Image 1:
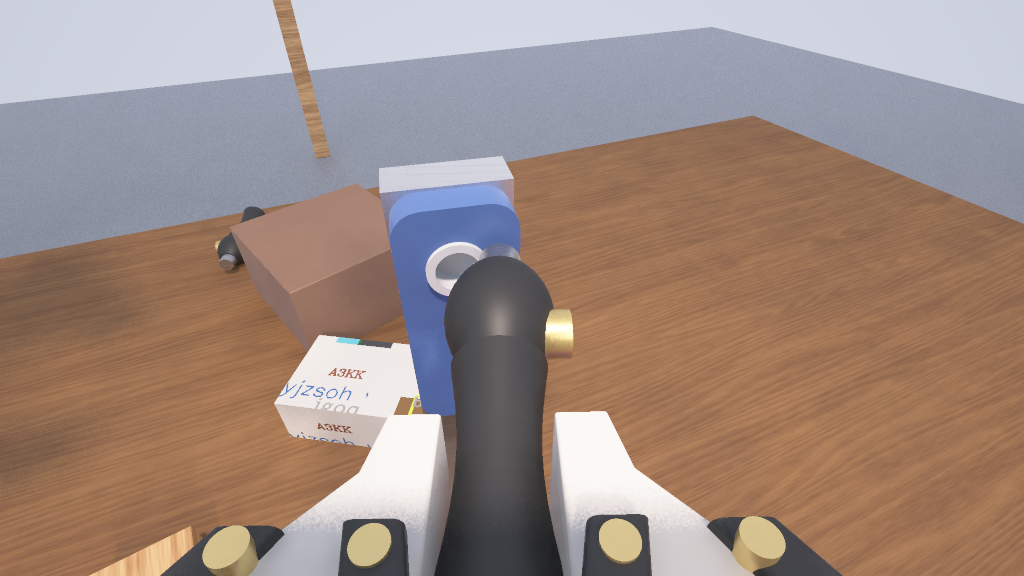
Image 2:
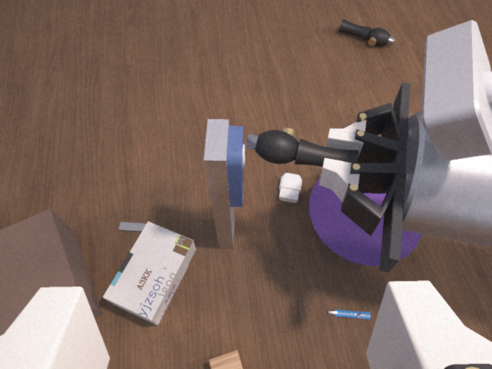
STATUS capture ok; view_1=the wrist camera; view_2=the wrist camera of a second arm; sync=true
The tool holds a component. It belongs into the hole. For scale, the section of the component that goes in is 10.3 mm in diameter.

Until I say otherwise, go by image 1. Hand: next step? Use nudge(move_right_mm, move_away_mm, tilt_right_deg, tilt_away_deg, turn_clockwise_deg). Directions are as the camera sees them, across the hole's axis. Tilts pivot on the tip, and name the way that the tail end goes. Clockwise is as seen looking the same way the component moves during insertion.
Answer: nudge(-10.7, 1.1, 12, 2, 0)
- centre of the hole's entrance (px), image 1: [458, 271]
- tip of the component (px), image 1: [499, 260]
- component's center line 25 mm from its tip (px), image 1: [499, 331]
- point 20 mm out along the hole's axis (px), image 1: [471, 325]
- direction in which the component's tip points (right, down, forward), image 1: [-0.02, -0.64, 0.77]
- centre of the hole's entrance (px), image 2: [244, 155]
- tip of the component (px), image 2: [247, 140]
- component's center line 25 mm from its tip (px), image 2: [282, 148]
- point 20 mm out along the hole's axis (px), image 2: [273, 156]
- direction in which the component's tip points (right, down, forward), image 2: [-0.97, -0.22, 0.10]
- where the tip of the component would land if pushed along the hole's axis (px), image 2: [245, 140]
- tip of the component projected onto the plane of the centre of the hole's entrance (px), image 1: [498, 256]

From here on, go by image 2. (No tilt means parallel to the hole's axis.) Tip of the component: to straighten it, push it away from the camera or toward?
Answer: Toward

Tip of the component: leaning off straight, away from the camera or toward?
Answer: Away

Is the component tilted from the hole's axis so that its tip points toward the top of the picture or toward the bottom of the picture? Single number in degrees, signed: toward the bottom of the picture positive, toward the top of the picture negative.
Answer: -10

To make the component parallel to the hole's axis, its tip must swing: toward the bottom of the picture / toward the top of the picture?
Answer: down
